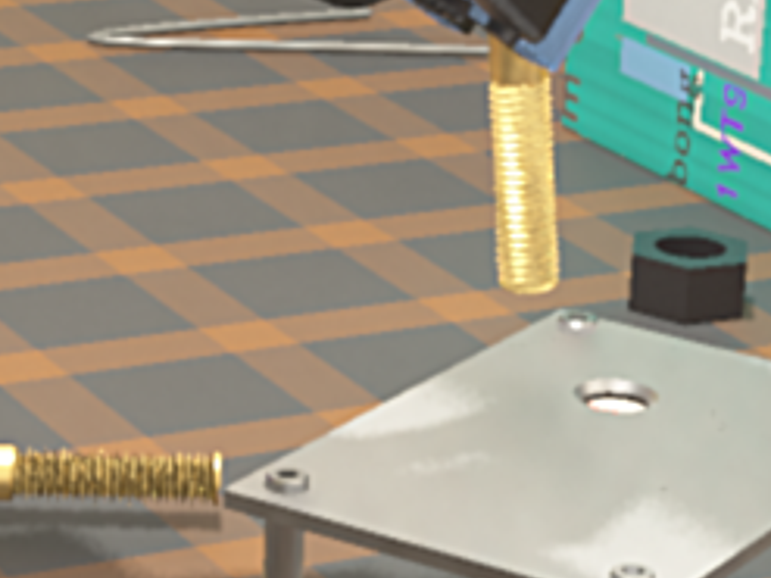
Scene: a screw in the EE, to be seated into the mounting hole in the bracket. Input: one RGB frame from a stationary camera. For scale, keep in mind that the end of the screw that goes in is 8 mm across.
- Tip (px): (528, 282)
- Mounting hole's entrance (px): (616, 395)
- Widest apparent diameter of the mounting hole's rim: 68 px
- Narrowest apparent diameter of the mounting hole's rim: 24 px
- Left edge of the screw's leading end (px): (500, 283)
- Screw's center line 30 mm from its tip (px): (519, 71)
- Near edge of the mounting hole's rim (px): (615, 407)
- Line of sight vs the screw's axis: 67 degrees
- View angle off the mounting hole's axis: 70 degrees
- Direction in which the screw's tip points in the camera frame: [0.06, 0.92, 0.38]
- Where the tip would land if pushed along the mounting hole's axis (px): (524, 348)
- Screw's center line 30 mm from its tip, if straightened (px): (543, 66)
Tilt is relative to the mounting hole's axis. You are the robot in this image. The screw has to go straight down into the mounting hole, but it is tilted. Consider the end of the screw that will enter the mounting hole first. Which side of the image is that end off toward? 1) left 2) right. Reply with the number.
2
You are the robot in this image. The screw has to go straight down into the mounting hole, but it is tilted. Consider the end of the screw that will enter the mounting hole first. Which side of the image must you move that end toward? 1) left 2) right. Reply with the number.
1
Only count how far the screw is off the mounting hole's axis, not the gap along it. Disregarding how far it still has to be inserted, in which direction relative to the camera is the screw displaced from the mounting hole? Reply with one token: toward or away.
away
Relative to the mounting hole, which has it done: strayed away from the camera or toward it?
away
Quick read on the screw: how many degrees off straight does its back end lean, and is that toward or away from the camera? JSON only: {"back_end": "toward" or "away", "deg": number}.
{"back_end": "toward", "deg": 5}
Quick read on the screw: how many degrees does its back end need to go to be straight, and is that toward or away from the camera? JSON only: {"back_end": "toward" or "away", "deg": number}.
{"back_end": "away", "deg": 5}
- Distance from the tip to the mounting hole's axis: 19.6 mm
